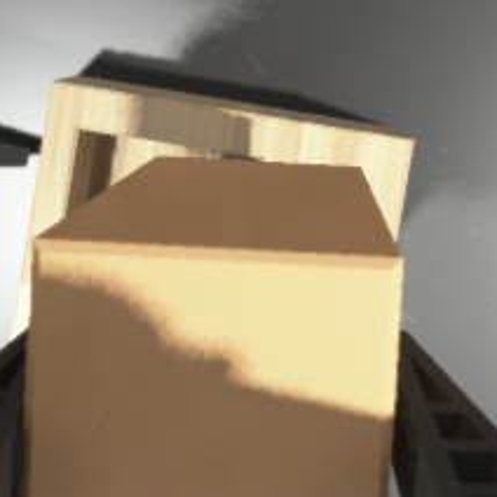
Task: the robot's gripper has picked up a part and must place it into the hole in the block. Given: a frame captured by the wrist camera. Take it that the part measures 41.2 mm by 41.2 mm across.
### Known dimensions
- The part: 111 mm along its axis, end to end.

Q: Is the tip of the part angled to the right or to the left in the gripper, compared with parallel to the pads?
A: right
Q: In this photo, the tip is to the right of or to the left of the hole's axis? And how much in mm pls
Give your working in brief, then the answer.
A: Tip at [254, 261], hole at [155, 233]
Gap along the axis ≈ 31.1 mm
Pushed straight in, it lands at [252, 236]
Its miss has a component of 96.9 px to the right
Scale that way ≈ 4.39 px/mm
Offset = 96.9 / 4.39 = 22.1 mm
Final answer: right, 22.1 mm
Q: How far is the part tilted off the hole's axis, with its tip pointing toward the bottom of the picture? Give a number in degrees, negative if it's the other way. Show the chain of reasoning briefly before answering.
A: Tip at [254, 261]
50 mm back along its center line: [239, 314]
If it were straight, that would be at [257, 317]
The difference has a component of 2.9 px toward the top of the picture
At about 6.11 px/mm, that's 2.9 / 6.11 = 0.5 mm
Its tail end leans asin(0.5 / 50) = 1° that way, so its tip points toward the bottom of the picture
Final answer: 1
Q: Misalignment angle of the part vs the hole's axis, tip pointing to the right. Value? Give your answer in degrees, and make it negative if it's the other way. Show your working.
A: Tip at [254, 261]
50 mm back along its center line: [239, 314]
If it were straight, that would be at [257, 317]
The difference has a component of 18.1 px to the left
At about 6.19 px/mm, that's 18.1 / 6.19 = 2.9 mm
Its tail end leans asin(2.9 / 50) = 3° that way, so its tip points to the right
Final answer: 3
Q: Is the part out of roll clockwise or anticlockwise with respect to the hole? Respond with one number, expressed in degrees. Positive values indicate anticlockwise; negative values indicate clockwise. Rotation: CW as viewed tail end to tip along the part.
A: 6
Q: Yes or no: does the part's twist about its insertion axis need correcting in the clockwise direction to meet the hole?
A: Yes
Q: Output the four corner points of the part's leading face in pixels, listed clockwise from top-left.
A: [163, 161], [354, 171], [343, 360], [153, 350]
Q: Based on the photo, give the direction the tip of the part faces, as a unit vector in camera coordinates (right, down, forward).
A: [-0.02, -0.04, 1.00]
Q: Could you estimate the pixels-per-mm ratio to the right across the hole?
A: 4.4
